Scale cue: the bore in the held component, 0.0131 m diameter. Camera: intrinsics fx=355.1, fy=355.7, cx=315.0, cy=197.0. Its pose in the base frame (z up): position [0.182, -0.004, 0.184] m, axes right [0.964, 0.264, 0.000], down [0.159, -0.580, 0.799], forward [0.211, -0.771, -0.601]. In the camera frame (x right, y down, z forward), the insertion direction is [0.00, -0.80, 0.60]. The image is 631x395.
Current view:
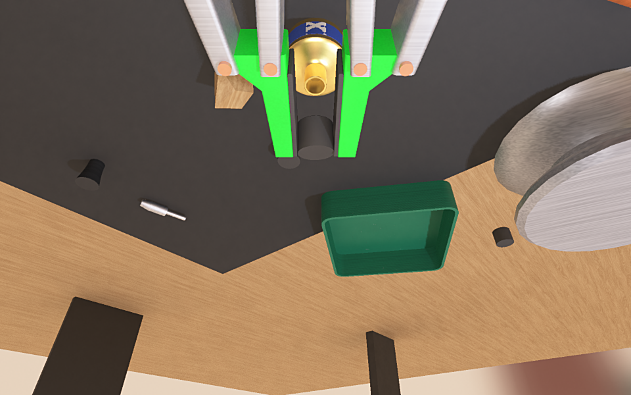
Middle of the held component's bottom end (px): x=314, y=123
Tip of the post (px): x=315, y=86
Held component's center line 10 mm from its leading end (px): x=315, y=144
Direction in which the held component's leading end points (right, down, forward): [-0.03, -0.96, 0.28]
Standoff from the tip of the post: 29 mm
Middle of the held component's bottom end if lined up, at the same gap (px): x=315, y=126
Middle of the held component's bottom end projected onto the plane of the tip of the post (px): x=314, y=83
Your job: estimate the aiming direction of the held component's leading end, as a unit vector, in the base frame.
[-0.13, 0.33, -0.93]
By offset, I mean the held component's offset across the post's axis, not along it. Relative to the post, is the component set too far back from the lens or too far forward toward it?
Too far forward toward the lens, 1 mm.
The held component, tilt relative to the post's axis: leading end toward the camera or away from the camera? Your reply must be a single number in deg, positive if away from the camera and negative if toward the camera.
-21
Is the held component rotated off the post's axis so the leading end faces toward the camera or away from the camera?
Toward
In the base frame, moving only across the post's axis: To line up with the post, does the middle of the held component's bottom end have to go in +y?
No
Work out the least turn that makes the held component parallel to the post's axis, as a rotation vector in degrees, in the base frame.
[-20, -7, 0]
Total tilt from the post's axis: 21°
